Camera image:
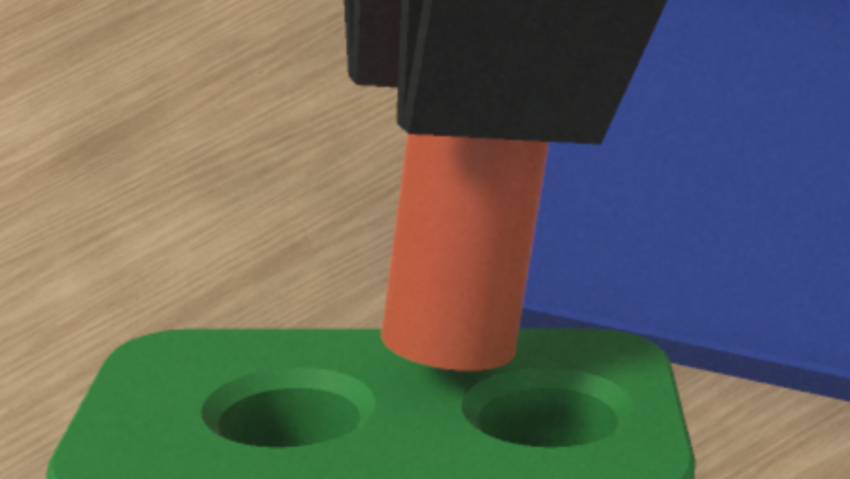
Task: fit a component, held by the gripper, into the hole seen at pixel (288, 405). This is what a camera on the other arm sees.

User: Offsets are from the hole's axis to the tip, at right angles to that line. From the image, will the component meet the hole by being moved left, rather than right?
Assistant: Yes

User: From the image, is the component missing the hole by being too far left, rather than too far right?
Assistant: No

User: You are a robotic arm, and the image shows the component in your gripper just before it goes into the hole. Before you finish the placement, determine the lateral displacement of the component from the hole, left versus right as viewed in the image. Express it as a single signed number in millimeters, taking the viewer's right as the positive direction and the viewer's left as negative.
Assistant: +15.2 mm

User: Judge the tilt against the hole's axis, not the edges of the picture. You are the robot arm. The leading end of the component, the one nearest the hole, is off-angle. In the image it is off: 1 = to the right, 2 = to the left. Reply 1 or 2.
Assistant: 2

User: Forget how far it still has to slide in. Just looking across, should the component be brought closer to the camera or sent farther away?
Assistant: closer

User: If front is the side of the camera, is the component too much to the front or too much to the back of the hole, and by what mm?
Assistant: Too much to the back, 4.0 mm.

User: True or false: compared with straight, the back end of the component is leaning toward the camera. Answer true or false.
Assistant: false
